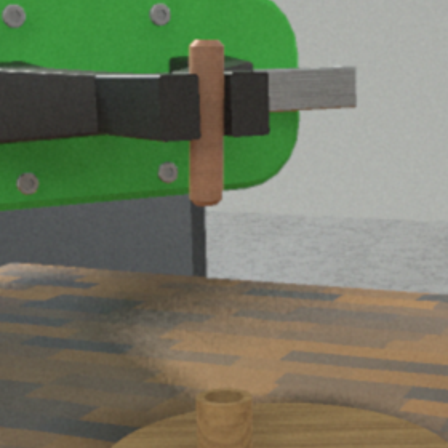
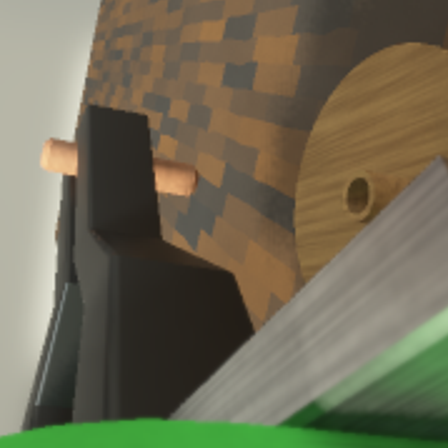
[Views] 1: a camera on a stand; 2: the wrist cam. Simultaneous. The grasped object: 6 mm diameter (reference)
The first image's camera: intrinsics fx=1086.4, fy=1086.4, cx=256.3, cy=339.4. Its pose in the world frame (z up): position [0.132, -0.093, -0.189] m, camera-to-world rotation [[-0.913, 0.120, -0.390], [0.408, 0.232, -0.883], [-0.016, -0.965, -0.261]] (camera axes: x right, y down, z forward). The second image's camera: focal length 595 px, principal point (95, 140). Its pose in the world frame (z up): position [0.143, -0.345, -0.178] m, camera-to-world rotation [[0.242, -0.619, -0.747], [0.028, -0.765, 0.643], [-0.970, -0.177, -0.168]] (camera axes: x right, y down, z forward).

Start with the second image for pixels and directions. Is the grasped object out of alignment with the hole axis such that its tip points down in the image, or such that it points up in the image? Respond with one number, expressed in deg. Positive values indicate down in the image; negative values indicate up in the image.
0

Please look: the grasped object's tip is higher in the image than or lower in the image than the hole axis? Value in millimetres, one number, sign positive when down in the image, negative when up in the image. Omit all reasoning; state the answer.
2.8

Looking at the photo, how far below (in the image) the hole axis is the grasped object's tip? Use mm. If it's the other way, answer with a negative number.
2.8

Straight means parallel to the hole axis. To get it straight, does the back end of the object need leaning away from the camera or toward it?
Toward the camera

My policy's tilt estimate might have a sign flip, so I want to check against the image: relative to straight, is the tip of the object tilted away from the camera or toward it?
The tip is tilted toward the camera.

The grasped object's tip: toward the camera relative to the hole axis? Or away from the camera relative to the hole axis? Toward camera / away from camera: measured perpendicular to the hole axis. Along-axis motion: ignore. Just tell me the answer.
toward

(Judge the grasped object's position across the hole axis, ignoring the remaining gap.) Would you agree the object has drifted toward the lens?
Yes

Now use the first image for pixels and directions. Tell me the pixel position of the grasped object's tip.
(206, 204)

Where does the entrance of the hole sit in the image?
(224, 396)

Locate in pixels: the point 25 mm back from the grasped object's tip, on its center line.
(206, 63)

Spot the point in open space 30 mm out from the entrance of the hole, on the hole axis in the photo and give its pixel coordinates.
(220, 239)

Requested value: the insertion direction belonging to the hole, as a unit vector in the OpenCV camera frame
[0.02, 0.97, 0.26]

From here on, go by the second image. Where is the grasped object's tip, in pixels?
(195, 181)

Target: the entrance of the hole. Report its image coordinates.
(357, 195)

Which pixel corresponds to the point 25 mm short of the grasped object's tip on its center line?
(64, 157)

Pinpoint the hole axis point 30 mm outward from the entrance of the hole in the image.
(219, 170)

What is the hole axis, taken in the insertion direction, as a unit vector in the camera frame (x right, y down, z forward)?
[0.97, 0.18, 0.17]

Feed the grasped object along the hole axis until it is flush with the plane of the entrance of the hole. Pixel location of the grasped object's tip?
(365, 211)

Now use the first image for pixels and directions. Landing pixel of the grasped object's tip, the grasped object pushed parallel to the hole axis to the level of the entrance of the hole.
(211, 391)

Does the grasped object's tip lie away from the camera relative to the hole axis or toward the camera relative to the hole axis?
away

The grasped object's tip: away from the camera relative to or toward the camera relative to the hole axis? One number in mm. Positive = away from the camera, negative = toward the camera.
3.7
